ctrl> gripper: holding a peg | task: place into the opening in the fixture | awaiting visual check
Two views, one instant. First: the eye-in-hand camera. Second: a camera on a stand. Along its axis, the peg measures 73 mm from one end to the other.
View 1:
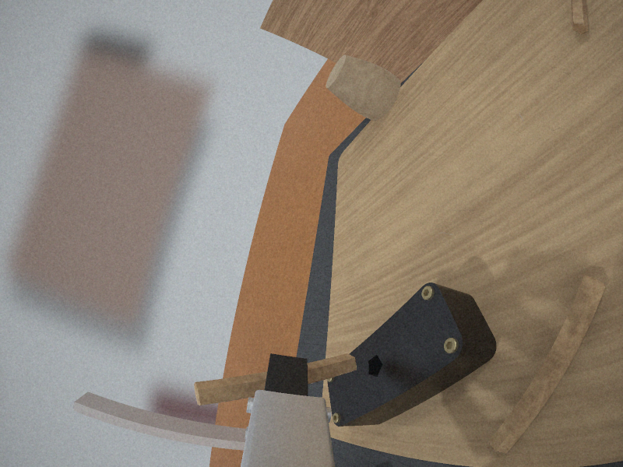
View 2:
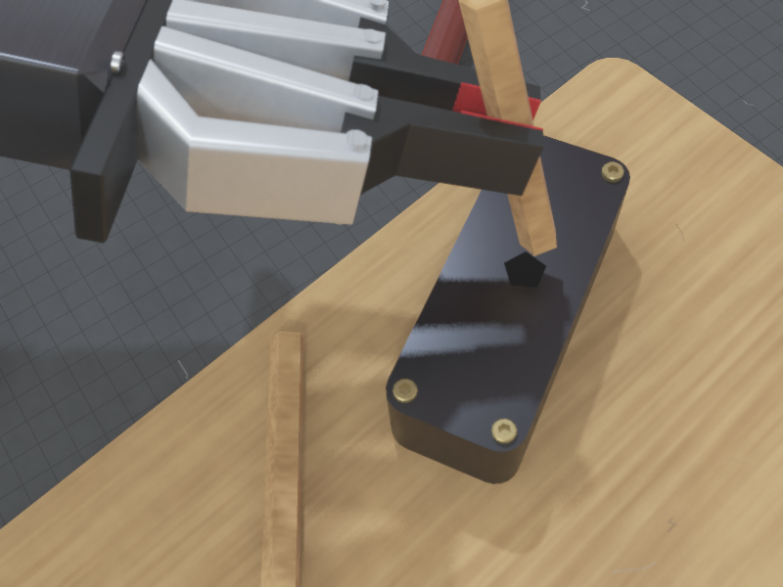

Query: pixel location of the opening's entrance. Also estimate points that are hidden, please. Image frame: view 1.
(374, 366)
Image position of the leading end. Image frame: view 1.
(351, 362)
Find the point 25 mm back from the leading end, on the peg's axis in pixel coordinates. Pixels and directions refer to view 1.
(306, 374)
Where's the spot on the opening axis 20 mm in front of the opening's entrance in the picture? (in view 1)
(340, 363)
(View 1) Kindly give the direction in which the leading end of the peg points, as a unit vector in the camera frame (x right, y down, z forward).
[0.86, 0.01, 0.51]
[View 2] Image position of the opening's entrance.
(524, 270)
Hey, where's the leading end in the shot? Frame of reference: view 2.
(540, 243)
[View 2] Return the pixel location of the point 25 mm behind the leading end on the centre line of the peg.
(523, 171)
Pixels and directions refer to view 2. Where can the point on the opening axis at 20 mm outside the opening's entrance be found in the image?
(531, 230)
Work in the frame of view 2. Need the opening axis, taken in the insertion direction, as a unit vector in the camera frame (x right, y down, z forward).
[0.04, 0.47, 0.88]
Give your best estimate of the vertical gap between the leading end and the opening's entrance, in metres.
0.012
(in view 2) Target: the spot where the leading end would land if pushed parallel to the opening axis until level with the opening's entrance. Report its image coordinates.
(536, 265)
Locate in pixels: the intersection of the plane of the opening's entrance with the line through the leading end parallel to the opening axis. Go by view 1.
(370, 364)
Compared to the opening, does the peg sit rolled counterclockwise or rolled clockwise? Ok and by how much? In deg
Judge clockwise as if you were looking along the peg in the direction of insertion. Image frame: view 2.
23° counterclockwise
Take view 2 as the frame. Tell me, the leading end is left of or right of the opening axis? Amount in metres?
0.003 m right
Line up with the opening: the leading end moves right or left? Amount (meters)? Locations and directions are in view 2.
0.003 m left
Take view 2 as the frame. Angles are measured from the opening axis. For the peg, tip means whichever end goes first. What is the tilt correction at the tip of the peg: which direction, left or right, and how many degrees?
Left, 16°
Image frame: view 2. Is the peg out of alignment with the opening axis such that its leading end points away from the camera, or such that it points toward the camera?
toward
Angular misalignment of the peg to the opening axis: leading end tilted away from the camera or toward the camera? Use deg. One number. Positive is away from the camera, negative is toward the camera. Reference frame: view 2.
-11
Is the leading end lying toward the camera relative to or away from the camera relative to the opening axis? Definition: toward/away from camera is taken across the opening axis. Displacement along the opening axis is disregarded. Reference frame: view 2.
away
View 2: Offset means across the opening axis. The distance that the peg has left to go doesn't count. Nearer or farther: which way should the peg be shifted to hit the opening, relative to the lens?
Nearer
